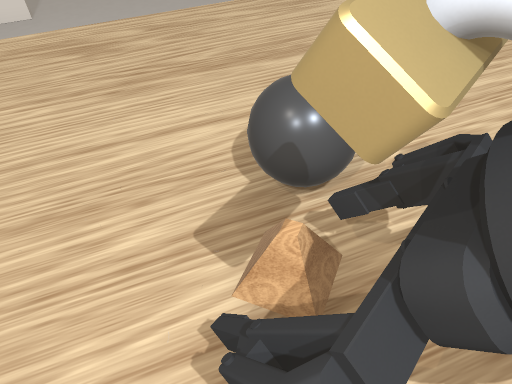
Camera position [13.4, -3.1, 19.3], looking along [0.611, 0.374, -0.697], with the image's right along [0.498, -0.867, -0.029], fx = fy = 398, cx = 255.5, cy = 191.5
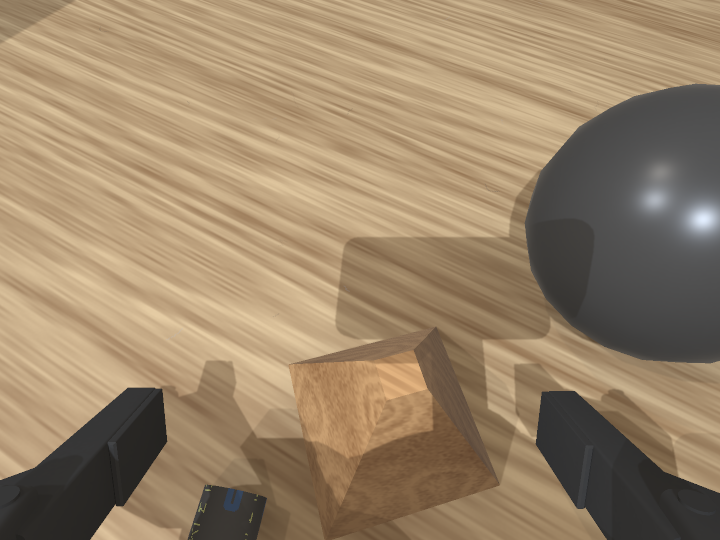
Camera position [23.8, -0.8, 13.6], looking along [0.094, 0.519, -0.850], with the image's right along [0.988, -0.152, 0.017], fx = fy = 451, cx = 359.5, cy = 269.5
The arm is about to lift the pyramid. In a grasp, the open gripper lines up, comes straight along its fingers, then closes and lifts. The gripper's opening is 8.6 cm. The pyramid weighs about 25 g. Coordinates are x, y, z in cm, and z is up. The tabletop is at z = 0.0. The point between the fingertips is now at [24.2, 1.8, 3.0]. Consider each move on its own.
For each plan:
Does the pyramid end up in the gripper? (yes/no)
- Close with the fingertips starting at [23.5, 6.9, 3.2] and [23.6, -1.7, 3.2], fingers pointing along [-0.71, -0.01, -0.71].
no
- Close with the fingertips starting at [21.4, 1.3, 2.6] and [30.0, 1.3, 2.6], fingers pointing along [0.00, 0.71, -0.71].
no
